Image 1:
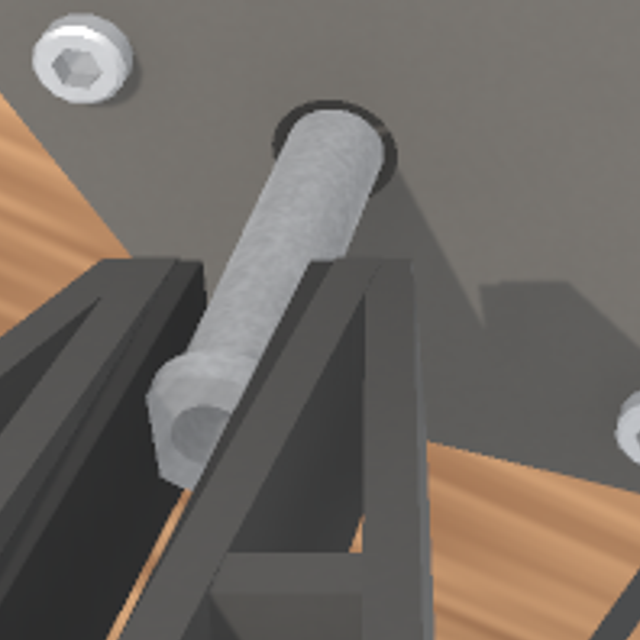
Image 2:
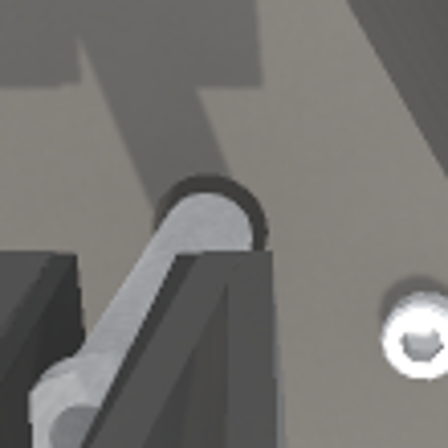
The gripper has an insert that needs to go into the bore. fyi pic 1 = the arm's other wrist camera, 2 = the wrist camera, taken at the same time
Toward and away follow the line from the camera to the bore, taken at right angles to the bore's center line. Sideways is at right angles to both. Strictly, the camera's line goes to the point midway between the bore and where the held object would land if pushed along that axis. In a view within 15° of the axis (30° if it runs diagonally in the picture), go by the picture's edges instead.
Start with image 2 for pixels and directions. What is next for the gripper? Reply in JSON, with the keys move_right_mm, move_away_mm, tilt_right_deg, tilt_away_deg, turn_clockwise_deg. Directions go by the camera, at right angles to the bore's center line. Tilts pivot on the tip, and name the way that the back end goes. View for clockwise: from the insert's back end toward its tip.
{"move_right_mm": -0.1, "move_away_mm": -0.4, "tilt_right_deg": 0, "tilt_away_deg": 0, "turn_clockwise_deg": 0}
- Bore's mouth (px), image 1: (335, 151)
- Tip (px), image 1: (335, 149)
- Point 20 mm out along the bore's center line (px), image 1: (238, 371)
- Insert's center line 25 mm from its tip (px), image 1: (210, 433)
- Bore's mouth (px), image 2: (210, 229)
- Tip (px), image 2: (208, 234)
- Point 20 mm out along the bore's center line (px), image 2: (116, 383)
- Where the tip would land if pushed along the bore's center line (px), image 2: (208, 233)
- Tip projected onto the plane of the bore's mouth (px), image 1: (336, 147)
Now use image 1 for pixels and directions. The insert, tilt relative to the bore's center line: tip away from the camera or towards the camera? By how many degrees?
0°
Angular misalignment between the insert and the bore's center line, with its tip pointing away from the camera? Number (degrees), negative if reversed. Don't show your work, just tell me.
0
